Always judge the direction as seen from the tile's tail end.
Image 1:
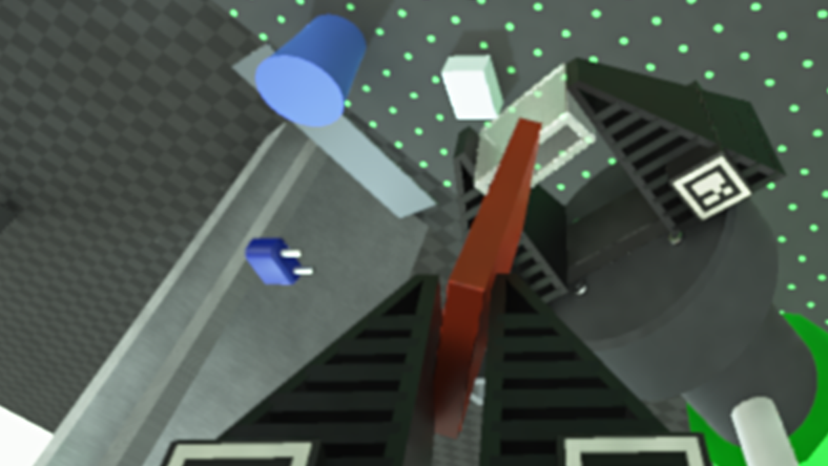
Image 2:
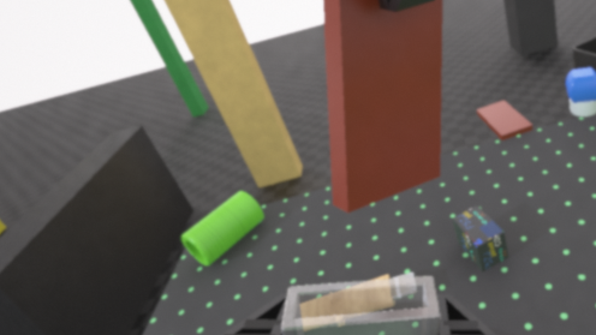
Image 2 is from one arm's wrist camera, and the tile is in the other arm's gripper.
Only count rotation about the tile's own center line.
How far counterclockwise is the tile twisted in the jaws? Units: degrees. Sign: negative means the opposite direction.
-10
